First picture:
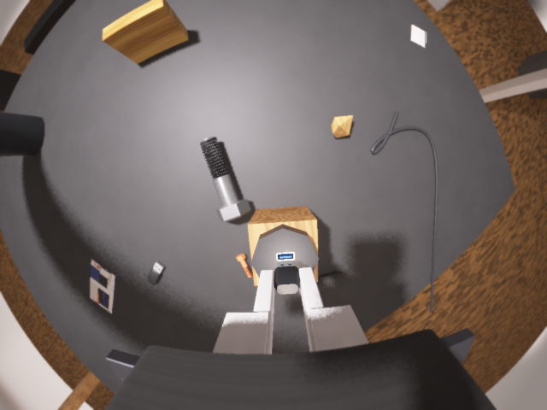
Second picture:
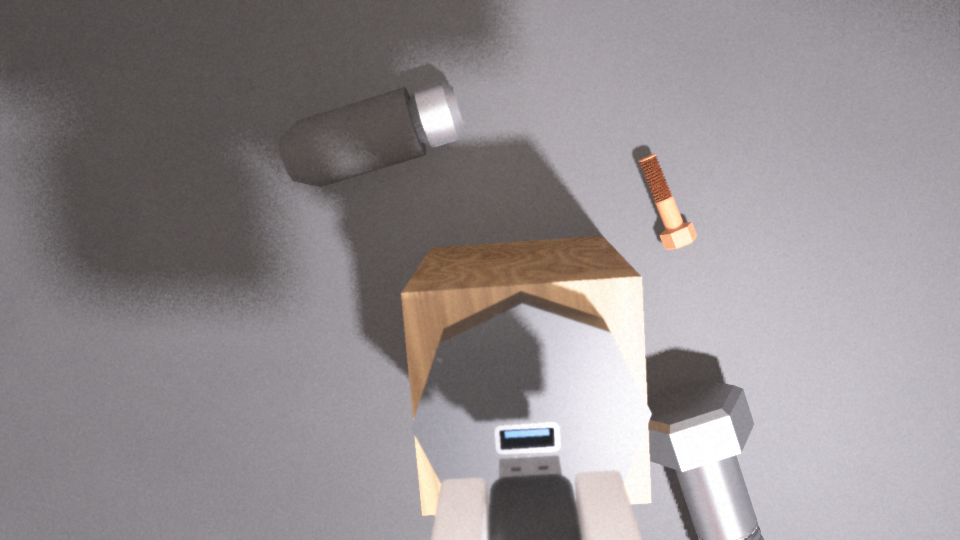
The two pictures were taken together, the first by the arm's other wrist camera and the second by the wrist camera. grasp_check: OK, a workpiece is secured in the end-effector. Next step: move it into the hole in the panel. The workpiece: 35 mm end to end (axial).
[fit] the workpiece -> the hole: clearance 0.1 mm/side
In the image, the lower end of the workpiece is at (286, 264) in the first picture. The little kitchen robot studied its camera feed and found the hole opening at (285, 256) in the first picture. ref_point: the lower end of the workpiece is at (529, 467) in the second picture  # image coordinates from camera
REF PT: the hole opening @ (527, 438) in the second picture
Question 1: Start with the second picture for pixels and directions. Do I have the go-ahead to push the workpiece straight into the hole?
Yes. It's lined up and straight, so push it straight in.
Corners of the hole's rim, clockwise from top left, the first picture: (277, 254), (293, 253), (293, 258), (277, 259)
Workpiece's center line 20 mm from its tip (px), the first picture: (286, 277)
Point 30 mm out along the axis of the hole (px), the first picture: (286, 273)
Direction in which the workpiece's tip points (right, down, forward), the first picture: [0.03, -0.17, 0.98]
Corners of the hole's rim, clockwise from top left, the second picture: (498, 429), (554, 426), (555, 447), (500, 450)
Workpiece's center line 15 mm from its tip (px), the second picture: (532, 502)
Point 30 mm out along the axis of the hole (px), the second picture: (531, 502)
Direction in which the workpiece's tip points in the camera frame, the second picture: [0.03, -0.17, 0.98]
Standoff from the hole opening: 15 mm
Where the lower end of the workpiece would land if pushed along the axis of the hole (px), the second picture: (527, 438)
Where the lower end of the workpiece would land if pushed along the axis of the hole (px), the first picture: (285, 256)
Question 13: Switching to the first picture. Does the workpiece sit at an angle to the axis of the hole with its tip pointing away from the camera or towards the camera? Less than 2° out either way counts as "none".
none
